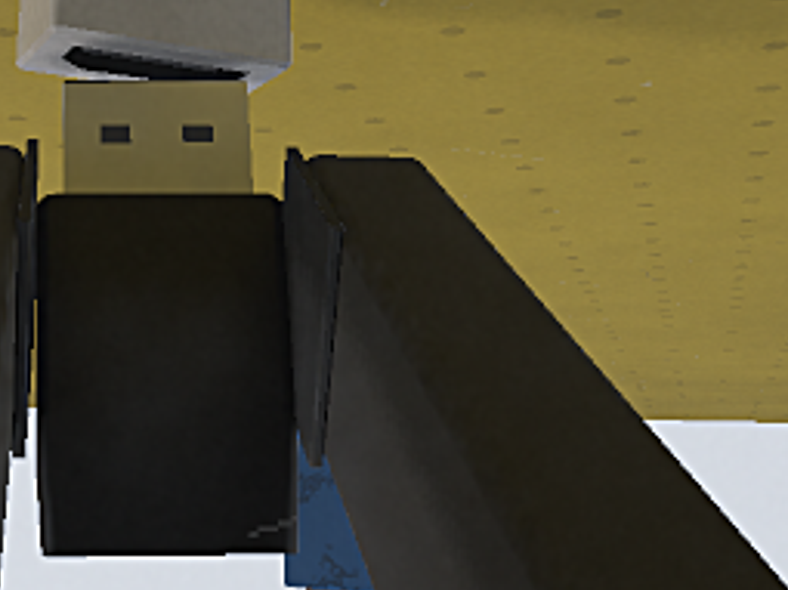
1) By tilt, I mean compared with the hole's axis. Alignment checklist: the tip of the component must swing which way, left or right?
right
